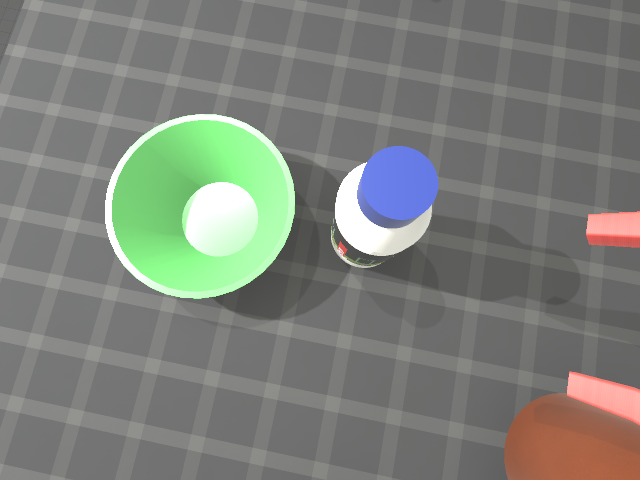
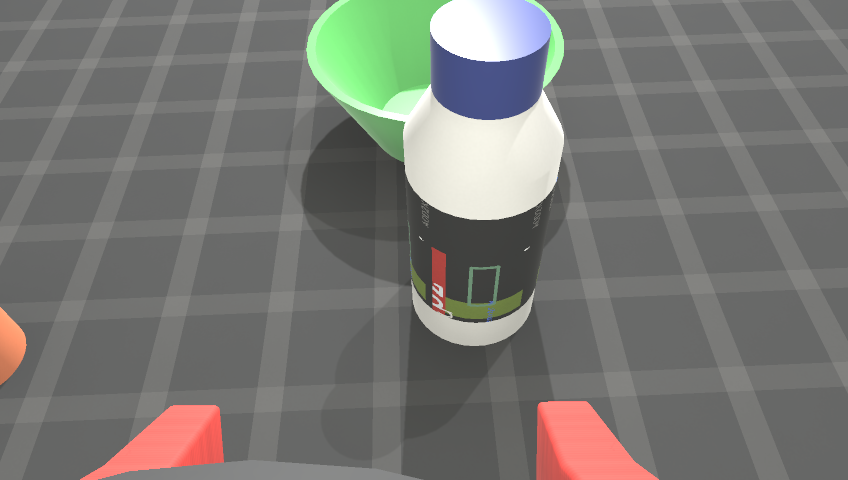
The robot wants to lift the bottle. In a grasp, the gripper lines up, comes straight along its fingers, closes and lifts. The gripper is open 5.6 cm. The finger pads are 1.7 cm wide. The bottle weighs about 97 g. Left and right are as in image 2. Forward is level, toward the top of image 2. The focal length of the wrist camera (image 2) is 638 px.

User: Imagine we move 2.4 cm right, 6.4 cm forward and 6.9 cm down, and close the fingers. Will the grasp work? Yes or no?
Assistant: No
